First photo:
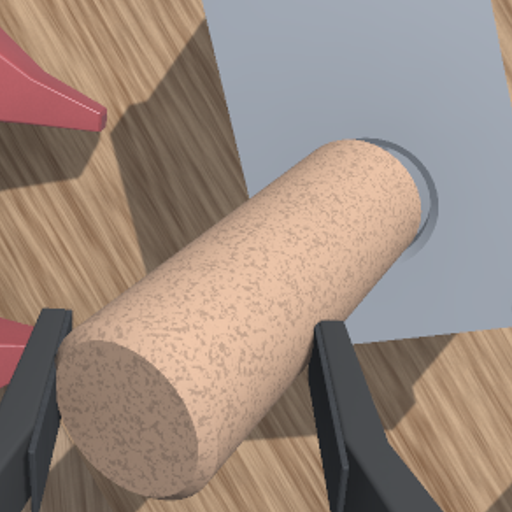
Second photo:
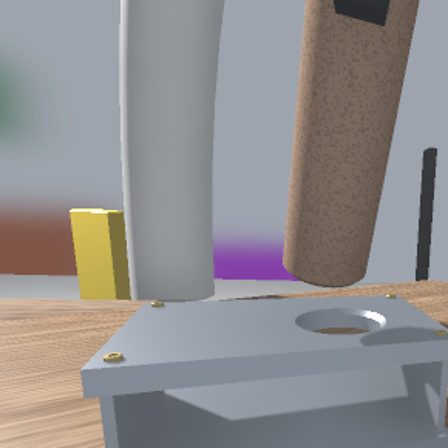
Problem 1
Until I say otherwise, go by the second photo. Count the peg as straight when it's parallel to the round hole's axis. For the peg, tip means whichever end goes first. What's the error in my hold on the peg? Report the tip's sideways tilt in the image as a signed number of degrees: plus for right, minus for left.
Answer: -7°
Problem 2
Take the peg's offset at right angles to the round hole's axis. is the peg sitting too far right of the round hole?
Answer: no
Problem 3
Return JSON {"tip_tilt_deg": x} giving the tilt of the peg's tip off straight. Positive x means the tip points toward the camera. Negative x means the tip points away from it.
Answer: {"tip_tilt_deg": -16}
